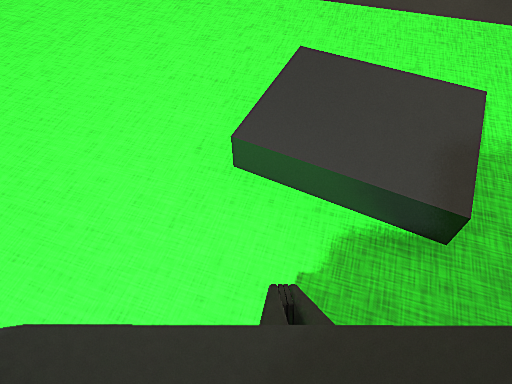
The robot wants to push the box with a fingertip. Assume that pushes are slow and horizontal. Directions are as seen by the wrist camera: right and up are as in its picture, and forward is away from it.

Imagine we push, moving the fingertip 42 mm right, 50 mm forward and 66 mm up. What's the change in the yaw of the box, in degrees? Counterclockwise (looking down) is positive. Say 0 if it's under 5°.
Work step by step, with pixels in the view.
The push goes from (282, 299) to (350, 153).
In the view, it goes mostly up.
The center of mass is at (361, 128). Projected to the push's height, it's at (363, 122).
The push's line passes through the center of mass.
Pushing up, through the center of mass, slides it with almost no turn.
Answer: 0

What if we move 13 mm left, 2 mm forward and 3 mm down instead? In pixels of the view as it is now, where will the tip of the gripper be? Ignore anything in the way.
(251, 306)
